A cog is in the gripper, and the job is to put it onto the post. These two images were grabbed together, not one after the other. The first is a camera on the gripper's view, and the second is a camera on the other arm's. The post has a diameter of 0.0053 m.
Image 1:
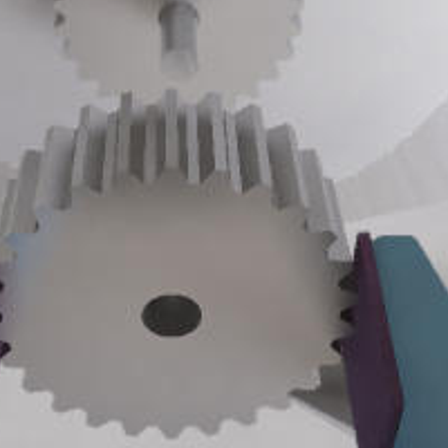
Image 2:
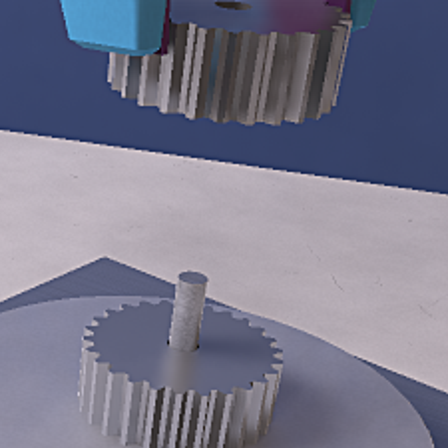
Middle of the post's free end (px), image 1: [179, 65]
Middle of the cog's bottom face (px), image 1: [171, 229]
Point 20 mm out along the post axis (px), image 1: [181, 153]
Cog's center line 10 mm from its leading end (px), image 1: [171, 295]
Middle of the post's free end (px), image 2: [192, 277]
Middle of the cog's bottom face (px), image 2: [220, 89]
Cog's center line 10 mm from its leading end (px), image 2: [230, 24]
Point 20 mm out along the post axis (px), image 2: [209, 166]
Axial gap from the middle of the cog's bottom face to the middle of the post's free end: 32.2 mm
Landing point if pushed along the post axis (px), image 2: [193, 273]
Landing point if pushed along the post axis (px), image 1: [170, 74]

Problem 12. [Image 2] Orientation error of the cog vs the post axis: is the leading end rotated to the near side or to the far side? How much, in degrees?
0°

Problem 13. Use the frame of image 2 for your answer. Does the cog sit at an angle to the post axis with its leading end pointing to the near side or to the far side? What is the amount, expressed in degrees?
0°
